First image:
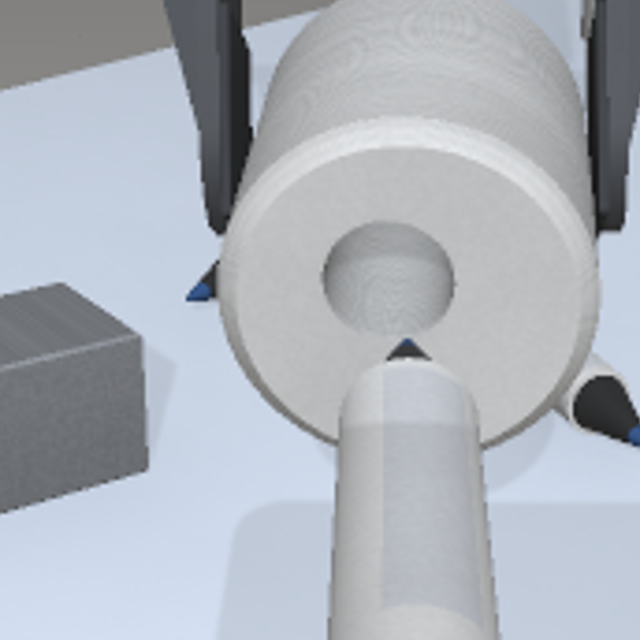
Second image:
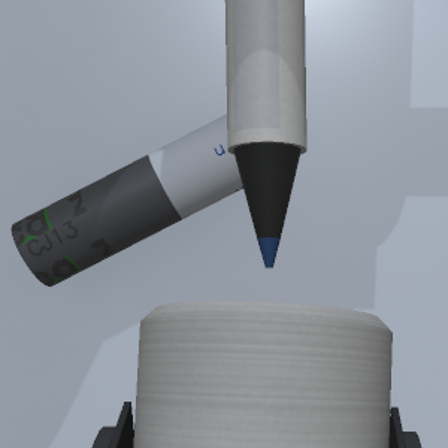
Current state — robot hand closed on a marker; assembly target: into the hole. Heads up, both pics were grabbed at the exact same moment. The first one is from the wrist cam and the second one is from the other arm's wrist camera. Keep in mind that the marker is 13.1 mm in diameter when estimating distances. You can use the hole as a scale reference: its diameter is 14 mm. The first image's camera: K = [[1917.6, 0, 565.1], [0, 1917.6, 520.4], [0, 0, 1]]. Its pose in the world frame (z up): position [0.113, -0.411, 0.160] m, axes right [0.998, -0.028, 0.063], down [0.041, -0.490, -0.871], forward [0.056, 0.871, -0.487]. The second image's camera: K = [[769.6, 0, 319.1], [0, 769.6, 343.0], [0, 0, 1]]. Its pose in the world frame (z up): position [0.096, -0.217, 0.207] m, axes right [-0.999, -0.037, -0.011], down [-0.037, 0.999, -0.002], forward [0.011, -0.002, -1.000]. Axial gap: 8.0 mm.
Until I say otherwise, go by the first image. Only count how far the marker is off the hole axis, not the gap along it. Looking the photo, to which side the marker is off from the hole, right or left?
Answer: Right
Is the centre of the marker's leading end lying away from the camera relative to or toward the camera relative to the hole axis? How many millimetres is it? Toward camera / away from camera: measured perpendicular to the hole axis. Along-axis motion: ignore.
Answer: away, 2.9 mm
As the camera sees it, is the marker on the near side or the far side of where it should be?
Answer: the far side
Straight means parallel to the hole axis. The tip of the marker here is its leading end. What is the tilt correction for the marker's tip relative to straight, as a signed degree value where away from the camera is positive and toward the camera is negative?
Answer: -6°
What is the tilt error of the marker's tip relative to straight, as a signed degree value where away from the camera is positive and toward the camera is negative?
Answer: +6°
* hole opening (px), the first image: (388, 282)
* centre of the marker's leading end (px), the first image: (407, 344)
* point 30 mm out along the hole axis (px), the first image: (371, 424)
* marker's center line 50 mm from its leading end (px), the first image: (412, 581)
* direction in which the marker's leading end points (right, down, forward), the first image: [-0.08, -0.46, 0.88]
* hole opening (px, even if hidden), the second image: (280, 313)
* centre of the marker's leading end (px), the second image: (269, 267)
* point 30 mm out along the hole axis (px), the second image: (287, 132)
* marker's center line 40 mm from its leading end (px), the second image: (265, 24)
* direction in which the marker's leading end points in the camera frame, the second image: [0.01, 1.00, 0.03]
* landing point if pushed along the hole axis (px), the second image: (267, 315)
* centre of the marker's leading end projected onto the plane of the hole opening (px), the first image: (410, 309)
